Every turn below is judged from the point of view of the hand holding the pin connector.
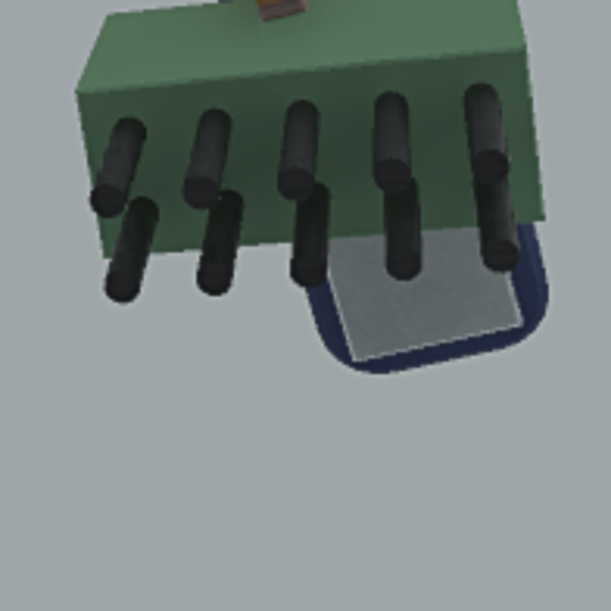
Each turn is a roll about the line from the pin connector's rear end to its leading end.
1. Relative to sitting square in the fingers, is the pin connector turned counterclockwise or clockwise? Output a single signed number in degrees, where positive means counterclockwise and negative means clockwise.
8
